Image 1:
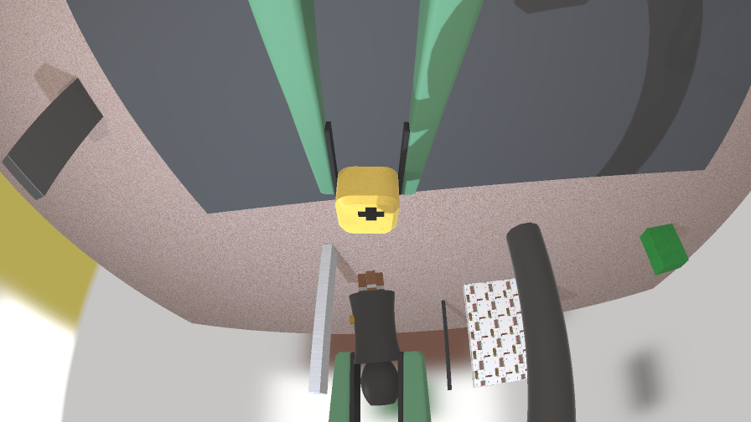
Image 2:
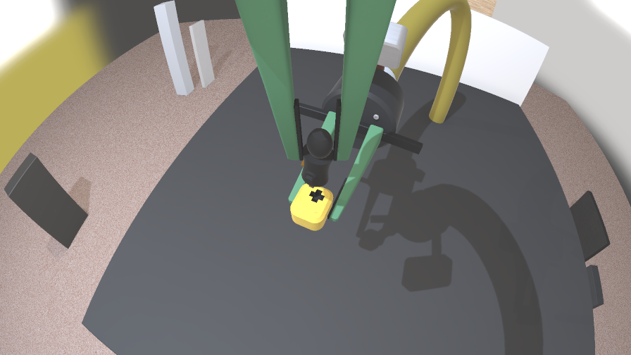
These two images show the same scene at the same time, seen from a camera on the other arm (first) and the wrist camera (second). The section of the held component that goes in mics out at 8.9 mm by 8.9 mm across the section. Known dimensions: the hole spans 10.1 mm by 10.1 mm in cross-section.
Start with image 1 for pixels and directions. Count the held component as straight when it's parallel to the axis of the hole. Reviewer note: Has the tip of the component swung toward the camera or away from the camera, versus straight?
The tip has swung 3° toward the camera.
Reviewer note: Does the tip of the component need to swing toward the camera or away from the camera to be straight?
The tip needs to swing 3° away from the camera.
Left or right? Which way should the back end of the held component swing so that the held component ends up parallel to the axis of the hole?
Left
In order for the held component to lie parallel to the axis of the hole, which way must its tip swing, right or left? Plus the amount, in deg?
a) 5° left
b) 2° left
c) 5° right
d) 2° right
c
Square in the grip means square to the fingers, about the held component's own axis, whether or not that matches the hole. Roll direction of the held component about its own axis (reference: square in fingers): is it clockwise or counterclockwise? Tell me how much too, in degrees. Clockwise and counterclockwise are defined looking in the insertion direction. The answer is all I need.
25° clockwise
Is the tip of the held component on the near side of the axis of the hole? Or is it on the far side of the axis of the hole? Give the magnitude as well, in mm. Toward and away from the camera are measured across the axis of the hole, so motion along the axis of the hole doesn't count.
3.7 mm to the far side
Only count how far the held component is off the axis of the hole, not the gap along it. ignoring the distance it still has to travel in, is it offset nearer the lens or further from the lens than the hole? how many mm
further from the lens, 3.7 mm
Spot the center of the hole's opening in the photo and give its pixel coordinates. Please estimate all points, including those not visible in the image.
[371, 214]
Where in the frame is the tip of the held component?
[369, 274]
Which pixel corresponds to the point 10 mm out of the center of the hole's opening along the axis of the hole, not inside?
[370, 237]
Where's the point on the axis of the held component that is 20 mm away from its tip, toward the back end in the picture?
[375, 329]
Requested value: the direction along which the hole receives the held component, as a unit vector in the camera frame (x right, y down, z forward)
[0.00, -0.86, 0.52]
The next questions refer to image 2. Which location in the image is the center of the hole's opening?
[316, 195]
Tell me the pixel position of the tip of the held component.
[314, 181]
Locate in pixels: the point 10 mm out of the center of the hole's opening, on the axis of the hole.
[317, 188]
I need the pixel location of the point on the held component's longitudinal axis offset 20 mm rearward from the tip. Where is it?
[316, 164]
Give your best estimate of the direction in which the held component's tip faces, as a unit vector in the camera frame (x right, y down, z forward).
[-0.07, 0.48, 0.88]
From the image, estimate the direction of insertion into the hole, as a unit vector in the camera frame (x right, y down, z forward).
[0.00, 0.55, 0.84]
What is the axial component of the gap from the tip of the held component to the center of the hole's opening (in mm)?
22.9
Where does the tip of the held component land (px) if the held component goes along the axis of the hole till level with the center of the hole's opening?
[314, 199]
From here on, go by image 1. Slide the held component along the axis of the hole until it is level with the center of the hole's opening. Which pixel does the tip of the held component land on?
[370, 218]
